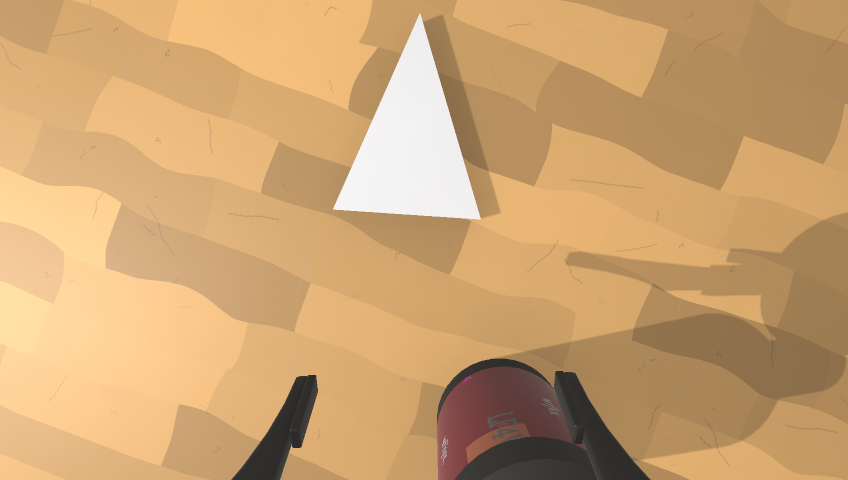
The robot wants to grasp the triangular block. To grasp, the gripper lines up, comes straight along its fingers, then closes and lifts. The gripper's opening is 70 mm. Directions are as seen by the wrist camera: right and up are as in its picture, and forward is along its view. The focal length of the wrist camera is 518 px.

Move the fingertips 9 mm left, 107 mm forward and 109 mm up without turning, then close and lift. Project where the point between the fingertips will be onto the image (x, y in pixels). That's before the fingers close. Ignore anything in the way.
(412, 105)

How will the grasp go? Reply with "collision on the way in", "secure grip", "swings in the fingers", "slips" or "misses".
secure grip

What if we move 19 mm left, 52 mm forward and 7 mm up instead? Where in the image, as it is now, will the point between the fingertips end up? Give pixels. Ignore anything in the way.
(384, 327)

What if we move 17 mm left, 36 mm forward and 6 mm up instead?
(387, 338)
